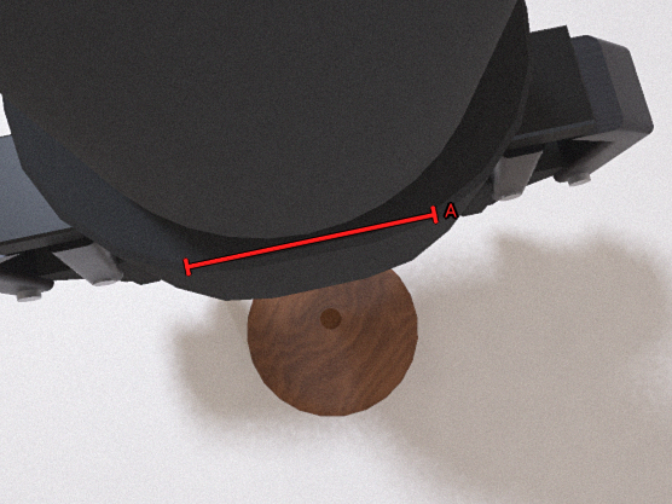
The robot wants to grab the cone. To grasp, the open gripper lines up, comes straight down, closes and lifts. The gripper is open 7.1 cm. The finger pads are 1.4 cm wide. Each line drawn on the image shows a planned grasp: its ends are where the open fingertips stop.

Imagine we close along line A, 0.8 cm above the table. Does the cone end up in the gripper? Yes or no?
No
